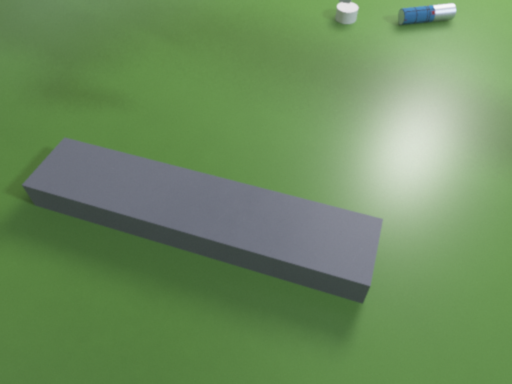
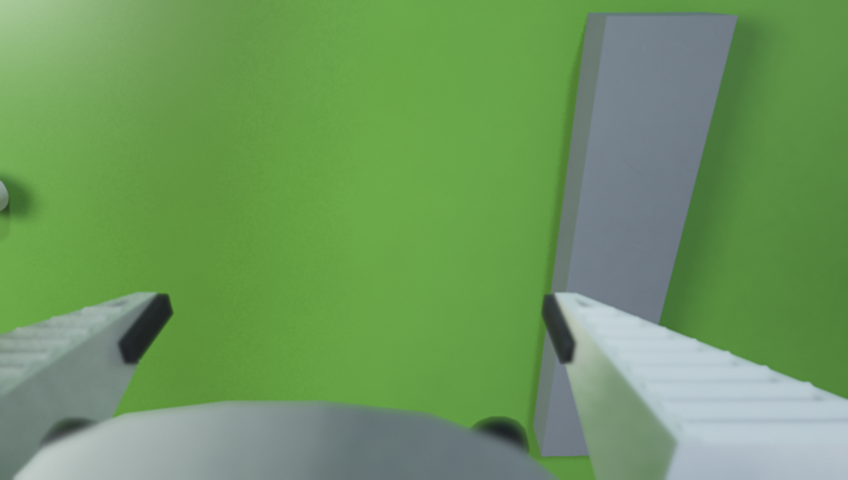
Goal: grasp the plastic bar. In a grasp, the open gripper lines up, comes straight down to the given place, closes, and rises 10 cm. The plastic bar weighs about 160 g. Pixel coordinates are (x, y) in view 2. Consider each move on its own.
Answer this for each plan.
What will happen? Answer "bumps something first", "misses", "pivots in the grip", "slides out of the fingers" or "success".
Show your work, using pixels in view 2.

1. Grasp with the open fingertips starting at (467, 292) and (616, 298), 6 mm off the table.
Way in: a finger hits the plastic bar at (632, 312).
Answer: bumps something first

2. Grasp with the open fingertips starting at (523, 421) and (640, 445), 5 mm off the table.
Way in: clear.
The fingers overlap it by 15 mm from their tips.
They meet a corner or a slope.
That's too steep for friction to hold.
Answer: slides out of the fingers

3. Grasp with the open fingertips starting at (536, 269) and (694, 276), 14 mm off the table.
Way in: clear.
The fingers overlap it by 5 mm from their tips.
Width at the pads: 42 mm
Once gripped, the pads press on it head-on.
Weight: about 160 g
Center of mass: (609, 272), 3 mm horizontally from the middle of where it's gripped
The pads can hold that.
Answer: success

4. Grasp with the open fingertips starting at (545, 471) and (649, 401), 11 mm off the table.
Way in: clear.
The fingers overlap it by 9 mm from their tips.
They meet a corner or a slope.
That's too steep for friction to hold.
Answer: slides out of the fingers

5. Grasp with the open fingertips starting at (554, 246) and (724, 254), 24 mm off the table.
Way in: clear.
Between the pads: nothing. They close 4 mm short of it.
Answer: misses
